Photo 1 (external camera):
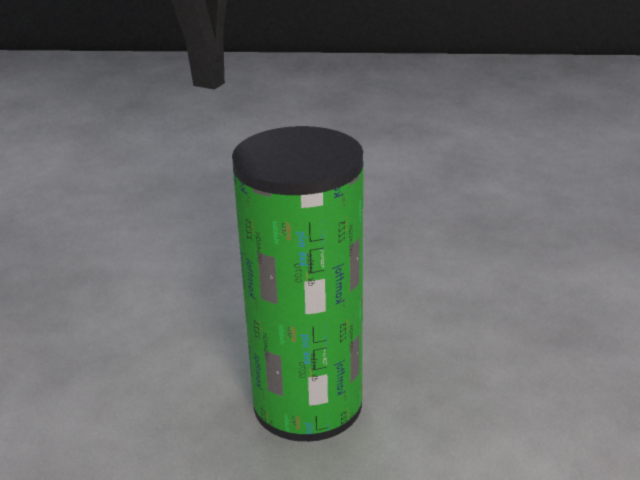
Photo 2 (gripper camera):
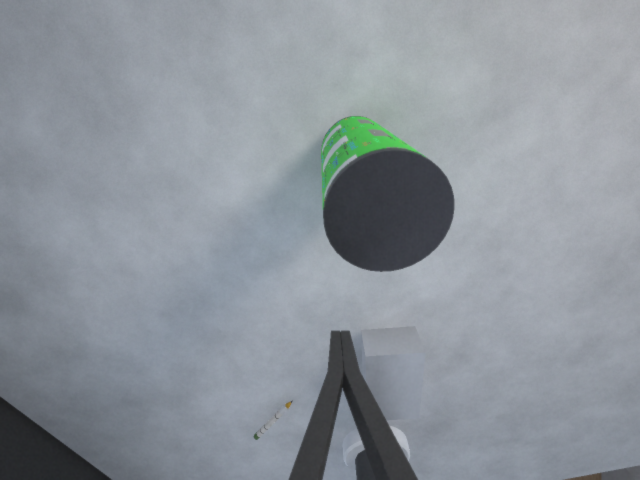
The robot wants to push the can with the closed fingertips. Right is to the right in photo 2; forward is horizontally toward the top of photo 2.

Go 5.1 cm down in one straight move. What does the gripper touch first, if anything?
Nothing
